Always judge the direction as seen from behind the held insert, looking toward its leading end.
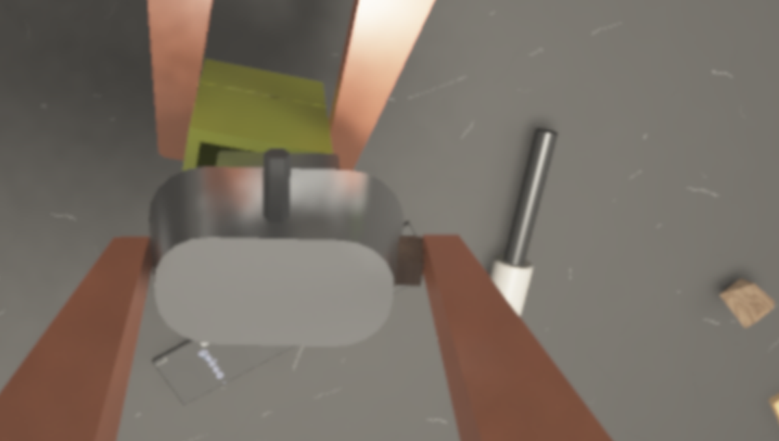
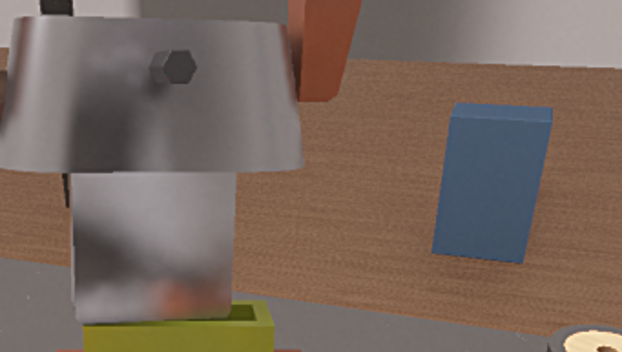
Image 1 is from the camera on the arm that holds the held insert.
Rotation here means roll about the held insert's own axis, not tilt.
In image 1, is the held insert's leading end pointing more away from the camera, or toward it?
away
